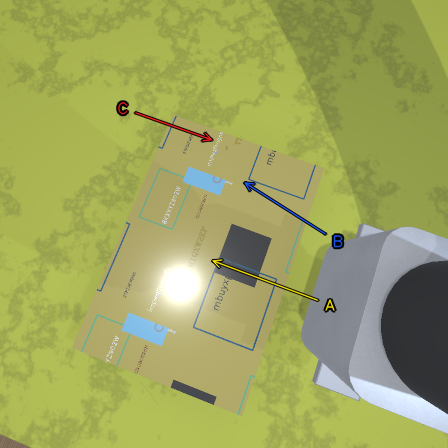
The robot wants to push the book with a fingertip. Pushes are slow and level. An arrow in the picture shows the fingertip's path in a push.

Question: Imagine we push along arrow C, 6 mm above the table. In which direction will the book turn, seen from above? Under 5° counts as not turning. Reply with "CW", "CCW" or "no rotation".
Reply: CW
